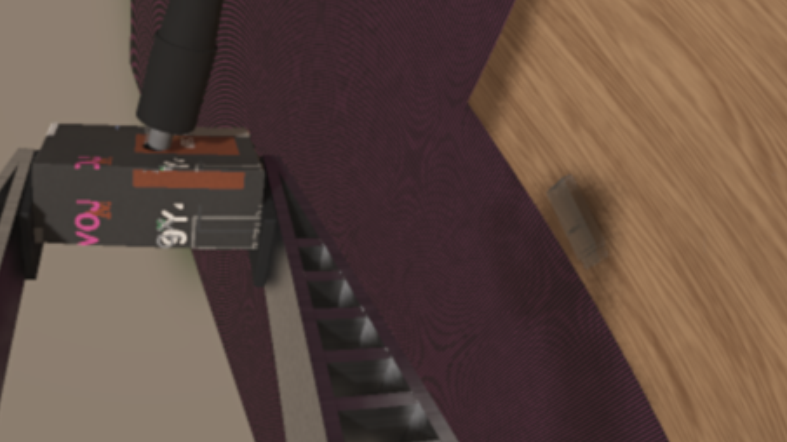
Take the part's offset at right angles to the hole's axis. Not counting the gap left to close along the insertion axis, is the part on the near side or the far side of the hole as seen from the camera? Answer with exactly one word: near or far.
near
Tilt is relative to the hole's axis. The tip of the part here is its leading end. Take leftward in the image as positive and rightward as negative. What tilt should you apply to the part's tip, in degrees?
-11.8°
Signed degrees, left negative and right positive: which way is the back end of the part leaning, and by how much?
+11.8°
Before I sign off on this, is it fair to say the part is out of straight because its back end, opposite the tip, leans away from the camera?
No
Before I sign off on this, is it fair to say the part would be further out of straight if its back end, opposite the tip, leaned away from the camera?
No
